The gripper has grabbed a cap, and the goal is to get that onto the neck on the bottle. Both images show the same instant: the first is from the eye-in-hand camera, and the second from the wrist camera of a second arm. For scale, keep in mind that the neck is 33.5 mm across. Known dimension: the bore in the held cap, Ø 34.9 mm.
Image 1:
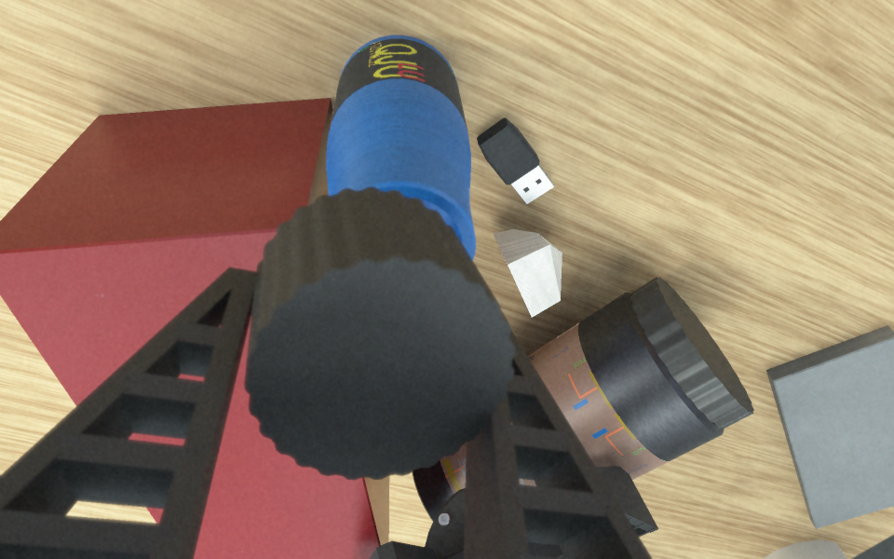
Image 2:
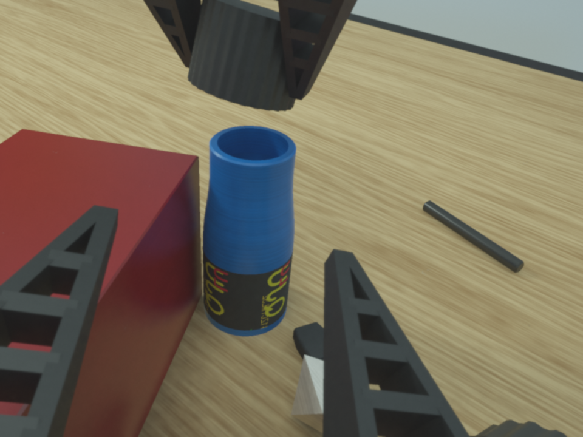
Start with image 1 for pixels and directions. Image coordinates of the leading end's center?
(365, 287)
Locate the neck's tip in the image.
(400, 250)
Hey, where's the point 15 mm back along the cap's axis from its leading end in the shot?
(375, 329)
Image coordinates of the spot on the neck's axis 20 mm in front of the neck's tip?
(401, 311)
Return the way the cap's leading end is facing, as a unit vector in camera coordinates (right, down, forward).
[-0.23, -0.46, 0.86]
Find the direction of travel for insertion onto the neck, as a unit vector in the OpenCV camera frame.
[-0.07, -0.63, 0.78]
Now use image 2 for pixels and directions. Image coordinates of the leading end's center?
(241, 91)
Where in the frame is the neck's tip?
(253, 143)
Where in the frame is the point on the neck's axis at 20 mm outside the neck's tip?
(255, 93)
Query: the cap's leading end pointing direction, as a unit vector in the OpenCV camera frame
[-0.28, 0.86, 0.42]
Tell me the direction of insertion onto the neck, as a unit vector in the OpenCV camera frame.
[-0.09, 0.82, 0.57]
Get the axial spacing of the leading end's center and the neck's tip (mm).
18.0
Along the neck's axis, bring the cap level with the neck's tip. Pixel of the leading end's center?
(240, 135)
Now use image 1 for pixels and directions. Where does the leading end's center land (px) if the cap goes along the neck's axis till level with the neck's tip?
(368, 234)
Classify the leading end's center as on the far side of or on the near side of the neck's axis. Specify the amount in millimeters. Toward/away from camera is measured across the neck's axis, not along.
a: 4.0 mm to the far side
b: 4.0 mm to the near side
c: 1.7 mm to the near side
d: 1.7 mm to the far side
b
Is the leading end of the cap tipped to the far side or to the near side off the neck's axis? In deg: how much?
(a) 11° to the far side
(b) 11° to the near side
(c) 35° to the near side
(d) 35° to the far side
a
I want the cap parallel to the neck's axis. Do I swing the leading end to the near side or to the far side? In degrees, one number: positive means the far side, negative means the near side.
-11
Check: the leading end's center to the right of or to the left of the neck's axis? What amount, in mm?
6.9 mm left
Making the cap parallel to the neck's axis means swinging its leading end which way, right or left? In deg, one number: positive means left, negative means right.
-8
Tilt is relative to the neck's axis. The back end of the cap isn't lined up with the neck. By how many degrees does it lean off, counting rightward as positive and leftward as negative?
+8°
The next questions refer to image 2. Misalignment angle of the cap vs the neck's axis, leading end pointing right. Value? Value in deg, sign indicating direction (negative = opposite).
-12
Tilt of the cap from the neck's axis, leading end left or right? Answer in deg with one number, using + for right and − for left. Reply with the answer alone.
-12
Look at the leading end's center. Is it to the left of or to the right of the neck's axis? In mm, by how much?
5.1 mm left
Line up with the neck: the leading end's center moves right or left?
Right
